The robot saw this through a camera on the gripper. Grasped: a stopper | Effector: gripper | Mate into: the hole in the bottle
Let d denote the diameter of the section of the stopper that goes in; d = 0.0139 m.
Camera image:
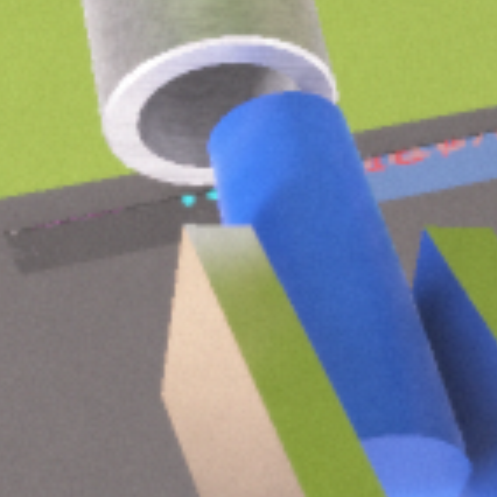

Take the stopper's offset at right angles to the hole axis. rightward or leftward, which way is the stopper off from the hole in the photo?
rightward
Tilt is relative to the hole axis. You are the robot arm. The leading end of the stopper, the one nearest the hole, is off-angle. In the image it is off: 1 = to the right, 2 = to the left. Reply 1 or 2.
2
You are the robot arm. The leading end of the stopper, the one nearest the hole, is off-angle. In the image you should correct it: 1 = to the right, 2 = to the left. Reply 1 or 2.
1
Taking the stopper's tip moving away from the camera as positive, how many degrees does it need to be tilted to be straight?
-2°
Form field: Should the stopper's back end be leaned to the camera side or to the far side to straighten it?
The back end should be leaned 2° to the far side.
